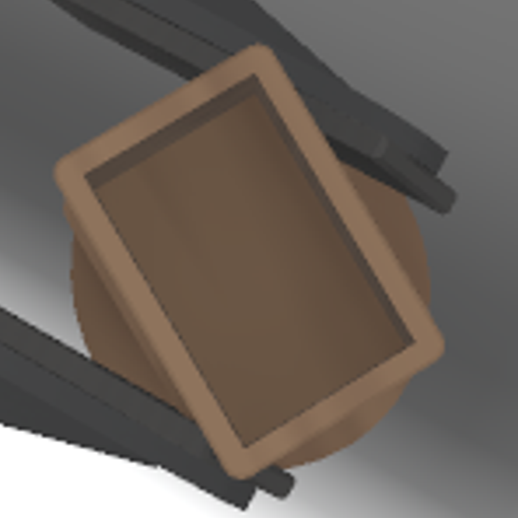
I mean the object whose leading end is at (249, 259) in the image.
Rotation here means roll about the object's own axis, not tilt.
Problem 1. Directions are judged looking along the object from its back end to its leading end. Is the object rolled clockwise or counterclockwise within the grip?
Counterclockwise
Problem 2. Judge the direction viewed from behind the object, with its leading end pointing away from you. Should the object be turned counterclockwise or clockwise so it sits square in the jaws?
Clockwise
